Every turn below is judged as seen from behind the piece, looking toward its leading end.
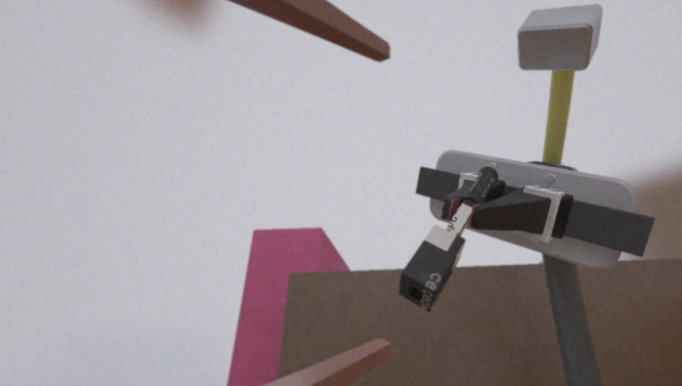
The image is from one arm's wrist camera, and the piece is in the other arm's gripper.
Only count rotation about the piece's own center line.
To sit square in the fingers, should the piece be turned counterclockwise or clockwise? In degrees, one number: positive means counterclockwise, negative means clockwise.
-17
